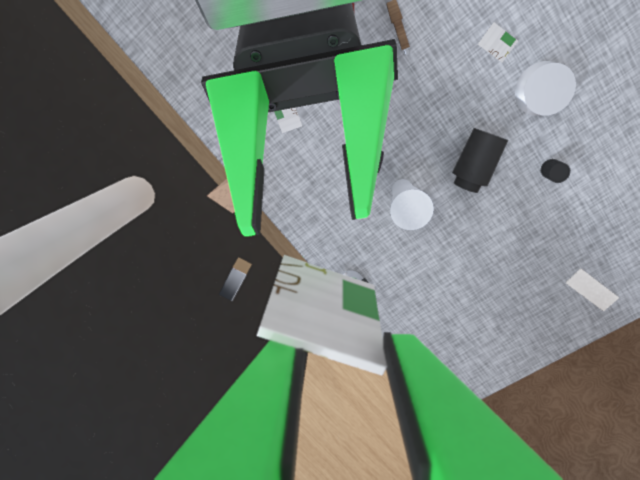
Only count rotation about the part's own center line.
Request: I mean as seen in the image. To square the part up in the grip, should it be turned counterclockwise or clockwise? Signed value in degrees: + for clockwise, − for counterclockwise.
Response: -19
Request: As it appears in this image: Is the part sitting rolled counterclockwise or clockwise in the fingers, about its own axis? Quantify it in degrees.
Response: clockwise, 19°
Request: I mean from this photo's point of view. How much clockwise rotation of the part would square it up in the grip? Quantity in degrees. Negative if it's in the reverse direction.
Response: -19
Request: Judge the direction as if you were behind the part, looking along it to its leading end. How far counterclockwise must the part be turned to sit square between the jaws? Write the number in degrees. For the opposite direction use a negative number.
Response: 19
